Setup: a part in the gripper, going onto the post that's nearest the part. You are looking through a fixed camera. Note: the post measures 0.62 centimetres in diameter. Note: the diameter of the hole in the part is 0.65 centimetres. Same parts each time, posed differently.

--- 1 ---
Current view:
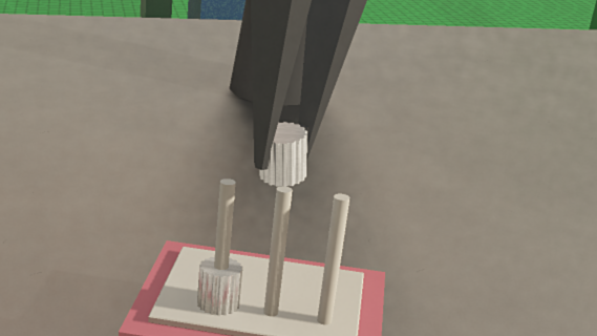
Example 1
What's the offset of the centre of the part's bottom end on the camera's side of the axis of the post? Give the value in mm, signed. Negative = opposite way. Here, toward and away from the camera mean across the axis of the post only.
-1.0
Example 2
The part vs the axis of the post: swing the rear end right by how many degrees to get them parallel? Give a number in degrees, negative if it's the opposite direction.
5
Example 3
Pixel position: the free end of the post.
(284, 189)

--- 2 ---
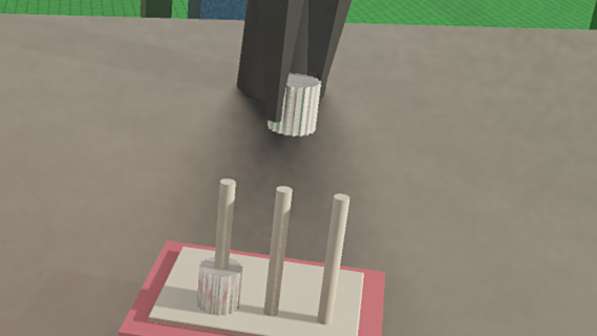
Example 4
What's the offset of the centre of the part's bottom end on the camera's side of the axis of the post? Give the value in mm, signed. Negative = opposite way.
0.0
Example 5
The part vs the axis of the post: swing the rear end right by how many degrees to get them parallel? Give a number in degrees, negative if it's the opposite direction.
0
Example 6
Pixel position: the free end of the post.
(284, 189)
